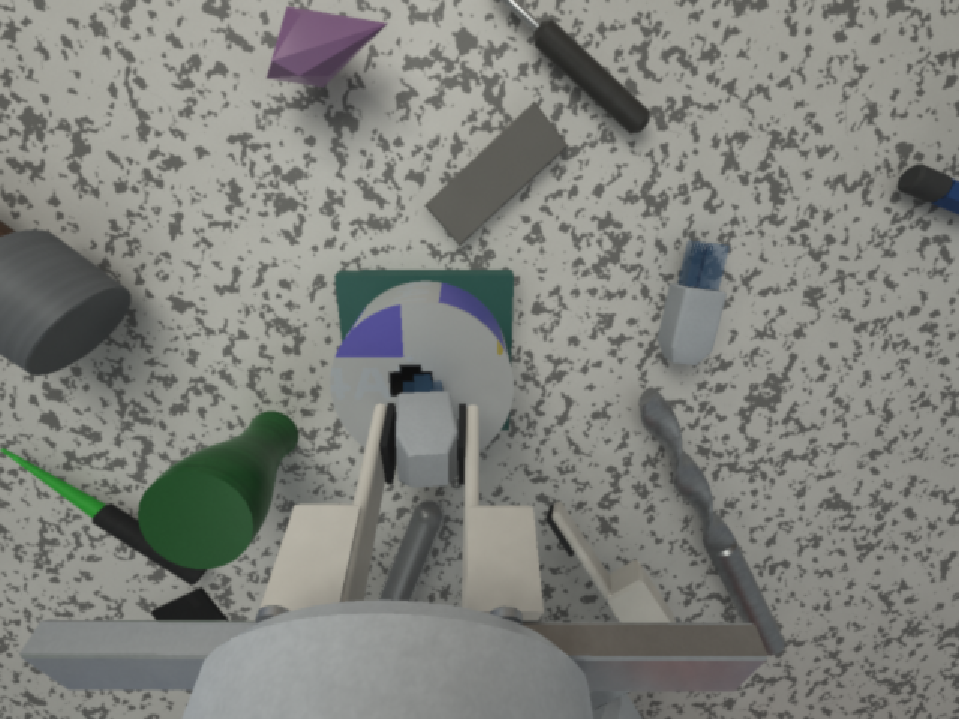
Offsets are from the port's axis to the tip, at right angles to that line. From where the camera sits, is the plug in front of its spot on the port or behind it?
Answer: behind
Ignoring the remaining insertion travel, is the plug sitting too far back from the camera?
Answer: Yes.
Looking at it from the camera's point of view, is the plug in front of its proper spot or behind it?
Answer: behind
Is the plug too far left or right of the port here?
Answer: right
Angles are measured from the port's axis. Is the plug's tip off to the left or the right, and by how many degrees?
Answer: The left, 6°
